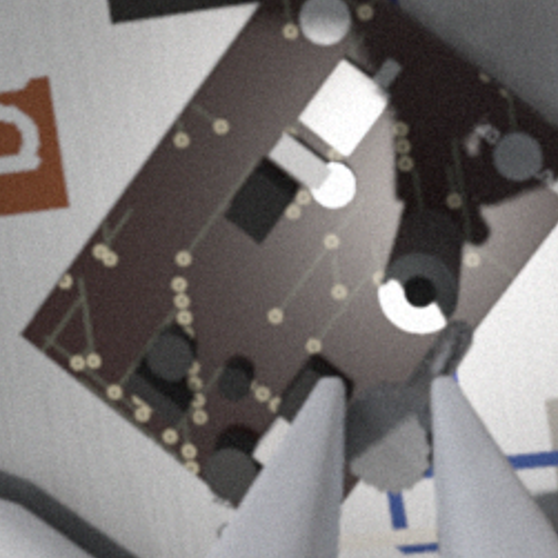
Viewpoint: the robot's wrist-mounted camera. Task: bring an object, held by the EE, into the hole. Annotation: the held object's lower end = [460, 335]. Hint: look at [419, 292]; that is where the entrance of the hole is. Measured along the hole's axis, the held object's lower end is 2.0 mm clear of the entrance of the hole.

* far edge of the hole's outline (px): [417, 309]
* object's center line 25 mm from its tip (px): [385, 442]
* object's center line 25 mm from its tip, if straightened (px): [450, 453]
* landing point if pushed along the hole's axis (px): [460, 327]

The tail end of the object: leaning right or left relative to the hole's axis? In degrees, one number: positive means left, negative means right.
15

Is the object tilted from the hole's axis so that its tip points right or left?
right

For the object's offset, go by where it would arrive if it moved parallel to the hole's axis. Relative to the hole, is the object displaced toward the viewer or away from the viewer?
Away from the viewer

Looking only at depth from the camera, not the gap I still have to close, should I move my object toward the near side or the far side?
Toward the near side.
